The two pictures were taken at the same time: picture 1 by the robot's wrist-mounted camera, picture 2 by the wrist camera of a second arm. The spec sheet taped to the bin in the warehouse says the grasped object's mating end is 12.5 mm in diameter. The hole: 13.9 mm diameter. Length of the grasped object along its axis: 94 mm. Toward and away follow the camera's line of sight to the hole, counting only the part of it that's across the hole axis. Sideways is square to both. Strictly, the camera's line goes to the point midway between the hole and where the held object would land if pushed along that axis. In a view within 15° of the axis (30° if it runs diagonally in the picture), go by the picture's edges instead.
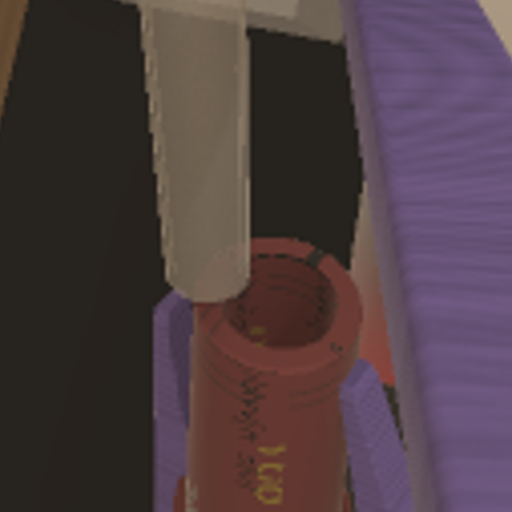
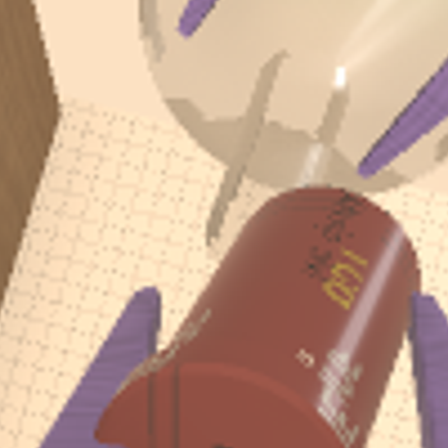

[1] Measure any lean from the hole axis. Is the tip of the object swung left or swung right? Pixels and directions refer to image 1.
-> It's swung right.
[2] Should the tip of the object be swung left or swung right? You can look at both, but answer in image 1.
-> It should be swung left.
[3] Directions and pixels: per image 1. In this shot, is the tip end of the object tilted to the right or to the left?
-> It's tilted to the right.
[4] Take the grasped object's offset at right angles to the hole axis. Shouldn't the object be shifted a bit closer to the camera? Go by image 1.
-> Yes
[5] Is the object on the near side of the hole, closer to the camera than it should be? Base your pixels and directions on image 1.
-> No
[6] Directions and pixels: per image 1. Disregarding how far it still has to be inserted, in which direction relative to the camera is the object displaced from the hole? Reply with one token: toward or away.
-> away
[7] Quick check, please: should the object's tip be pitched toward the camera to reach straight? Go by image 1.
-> No
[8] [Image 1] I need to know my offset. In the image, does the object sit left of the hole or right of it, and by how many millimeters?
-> Left of it, 8.4 mm
